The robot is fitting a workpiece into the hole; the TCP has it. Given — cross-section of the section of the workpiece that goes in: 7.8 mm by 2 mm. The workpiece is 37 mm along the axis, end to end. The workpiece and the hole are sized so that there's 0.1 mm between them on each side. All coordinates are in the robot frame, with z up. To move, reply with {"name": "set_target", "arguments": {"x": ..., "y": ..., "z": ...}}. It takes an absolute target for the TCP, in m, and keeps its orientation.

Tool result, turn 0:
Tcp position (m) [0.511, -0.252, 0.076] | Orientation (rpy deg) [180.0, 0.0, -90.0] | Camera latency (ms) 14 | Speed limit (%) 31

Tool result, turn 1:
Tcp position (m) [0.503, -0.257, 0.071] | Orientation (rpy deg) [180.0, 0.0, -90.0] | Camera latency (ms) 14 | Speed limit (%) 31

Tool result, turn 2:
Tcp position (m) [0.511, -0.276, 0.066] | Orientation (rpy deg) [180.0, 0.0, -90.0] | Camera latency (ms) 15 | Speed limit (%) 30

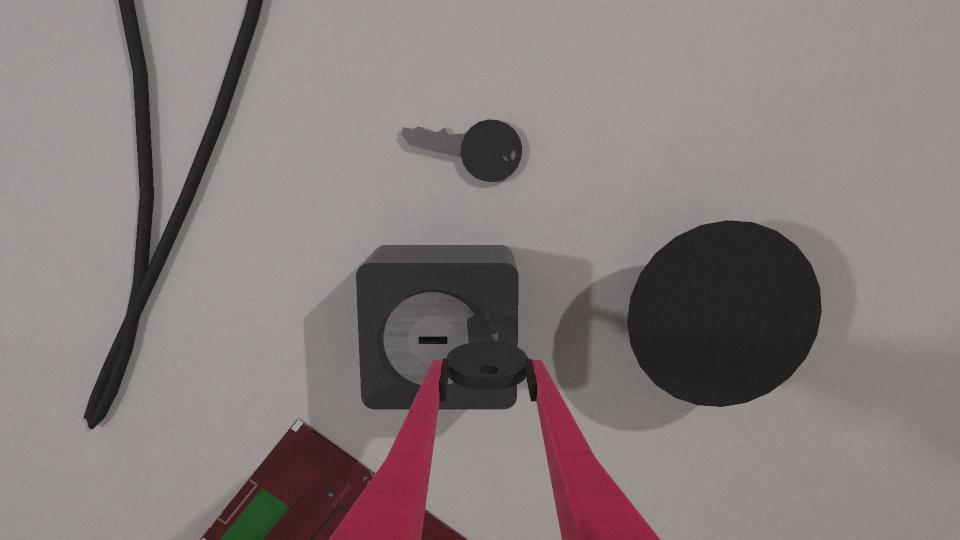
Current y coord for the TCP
-0.276 m
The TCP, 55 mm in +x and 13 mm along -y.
{"name": "set_target", "arguments": {"x": 0.566, "y": -0.289, "z": 0.066}}
